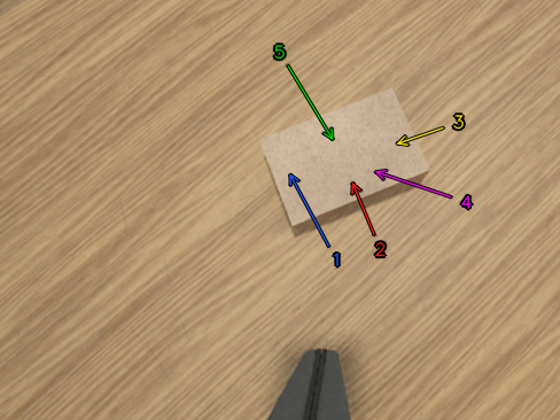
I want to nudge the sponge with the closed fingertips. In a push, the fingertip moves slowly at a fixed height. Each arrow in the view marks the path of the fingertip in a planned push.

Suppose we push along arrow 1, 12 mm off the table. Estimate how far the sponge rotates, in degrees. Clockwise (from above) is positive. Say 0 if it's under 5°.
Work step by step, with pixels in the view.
The push goes from (328, 246) to (290, 174).
In the view, it goes mostly up.
The center of mass is at (344, 160).
The push's line passes left of the center of mass.
Pushing up, left of the center of mass, turns it clockwise.
Answer: 30
